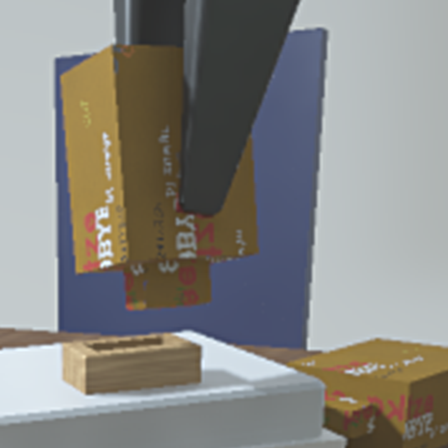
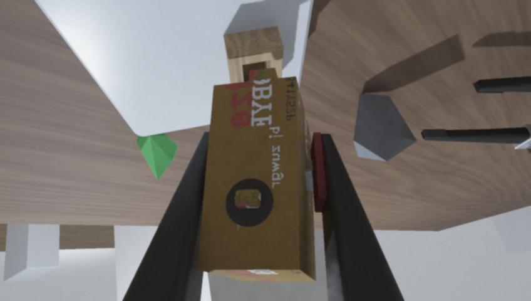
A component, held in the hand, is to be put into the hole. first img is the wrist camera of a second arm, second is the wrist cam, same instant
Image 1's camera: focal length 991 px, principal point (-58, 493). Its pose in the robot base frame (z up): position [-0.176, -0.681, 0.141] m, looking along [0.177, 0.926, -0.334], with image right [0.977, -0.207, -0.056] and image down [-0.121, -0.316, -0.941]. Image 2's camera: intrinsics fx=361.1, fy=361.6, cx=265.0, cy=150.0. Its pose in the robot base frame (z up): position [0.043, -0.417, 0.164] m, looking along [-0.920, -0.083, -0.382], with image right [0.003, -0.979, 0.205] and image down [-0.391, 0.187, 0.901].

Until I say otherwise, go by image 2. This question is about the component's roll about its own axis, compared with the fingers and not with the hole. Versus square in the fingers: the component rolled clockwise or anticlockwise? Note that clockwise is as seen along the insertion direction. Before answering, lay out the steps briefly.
Across its tip, its midline runs from (257, 87) to (280, 84)
Square in the fingers, that would run from (257, 85) to (280, 86)
So it's rolled about 13° anticlockwise
Answer: Anticlockwise

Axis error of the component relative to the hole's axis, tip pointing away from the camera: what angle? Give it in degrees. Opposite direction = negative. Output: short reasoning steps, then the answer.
If it were straight, the component would be seen about 58° from end-on
It's seen about 57° from end-on
Its back end leans 58 - 57 = 1° nearer to the camera, so its tip points further from the camera
Answer: 1

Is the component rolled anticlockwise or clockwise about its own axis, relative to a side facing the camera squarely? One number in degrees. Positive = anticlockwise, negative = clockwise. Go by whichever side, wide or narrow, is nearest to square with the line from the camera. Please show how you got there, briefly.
Across its tip, its midline runs from (257, 87) to (280, 84)
Square to the camera, that would run from (257, 85) to (280, 86)
So it's rolled about 12° anticlockwise
Answer: 12

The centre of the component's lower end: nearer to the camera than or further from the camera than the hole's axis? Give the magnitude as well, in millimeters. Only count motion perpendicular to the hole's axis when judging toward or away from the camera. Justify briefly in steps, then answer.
Image 2: tip at (269, 86), hole at (257, 81)
Image 1: tip at (169, 306), hole at (130, 343)
Let g be the gap along the axis, d the offset away from image 2's camera, and s the offset to the right in image 2
s ≈ 3.8 mm
In image 2 it looks 2.6 mm out along the axis: 0.84 g + 0.55 d - 0.01 s = 2.6
In image 1 it looks 10.2 mm across the axis (right is positive): -0.87 d + 0.49 s = 10.2
Solving: g = 9.4 mm, d = -9.6 mm
Answer: Nearer, 9.6 mm

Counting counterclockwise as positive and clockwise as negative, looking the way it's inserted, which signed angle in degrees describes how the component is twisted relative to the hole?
13°

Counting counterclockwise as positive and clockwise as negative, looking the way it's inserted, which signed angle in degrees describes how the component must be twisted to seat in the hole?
-13°

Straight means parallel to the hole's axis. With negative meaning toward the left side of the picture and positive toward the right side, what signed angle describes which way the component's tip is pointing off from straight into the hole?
+13°

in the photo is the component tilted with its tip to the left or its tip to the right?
right

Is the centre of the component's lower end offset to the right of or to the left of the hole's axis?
Right

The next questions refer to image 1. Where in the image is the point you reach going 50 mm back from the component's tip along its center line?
(156, 114)

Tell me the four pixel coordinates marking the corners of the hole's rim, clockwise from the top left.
(83, 344), (162, 336), (178, 343), (96, 351)

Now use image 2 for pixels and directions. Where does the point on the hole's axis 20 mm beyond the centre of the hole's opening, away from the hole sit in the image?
(268, 126)

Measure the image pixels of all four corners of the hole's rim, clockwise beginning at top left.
(242, 64), (270, 60), (269, 94), (245, 99)

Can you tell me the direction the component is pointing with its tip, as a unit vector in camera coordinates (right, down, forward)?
[0.02, -0.92, 0.39]

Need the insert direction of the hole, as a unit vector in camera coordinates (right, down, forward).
[-0.20, -0.90, 0.38]

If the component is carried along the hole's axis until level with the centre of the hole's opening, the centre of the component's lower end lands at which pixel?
(263, 64)

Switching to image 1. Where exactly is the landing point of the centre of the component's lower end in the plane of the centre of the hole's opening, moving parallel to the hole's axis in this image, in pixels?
(168, 342)
